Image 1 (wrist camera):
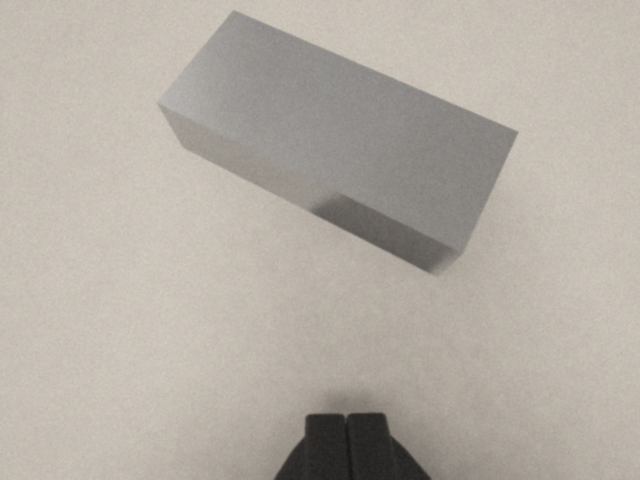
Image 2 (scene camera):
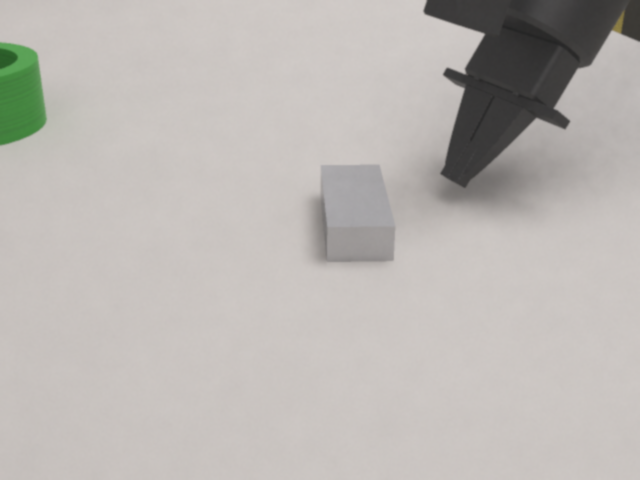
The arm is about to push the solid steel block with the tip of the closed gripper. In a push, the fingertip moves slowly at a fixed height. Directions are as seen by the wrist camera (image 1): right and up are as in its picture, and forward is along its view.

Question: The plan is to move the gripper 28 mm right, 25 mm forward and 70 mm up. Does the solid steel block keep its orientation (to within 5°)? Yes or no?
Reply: No
